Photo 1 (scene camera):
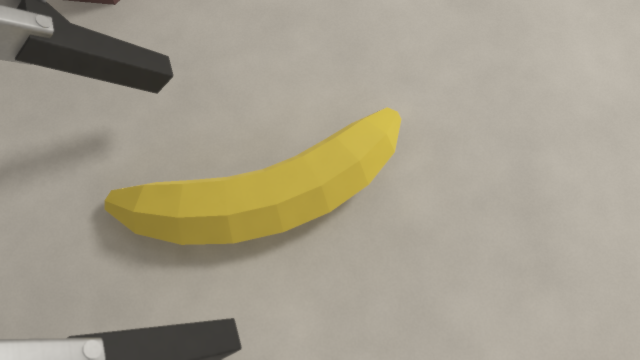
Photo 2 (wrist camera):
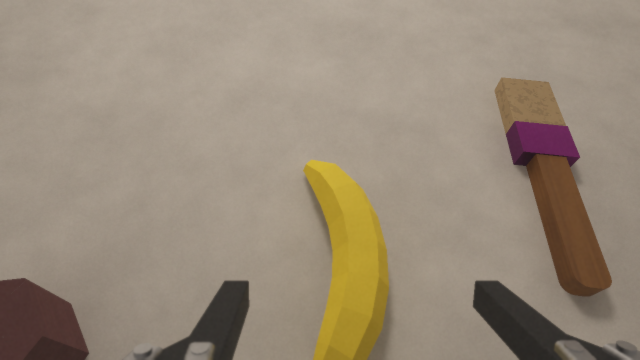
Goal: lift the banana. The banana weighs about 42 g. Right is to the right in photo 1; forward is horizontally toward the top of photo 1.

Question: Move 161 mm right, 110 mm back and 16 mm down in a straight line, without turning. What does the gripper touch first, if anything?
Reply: The banana
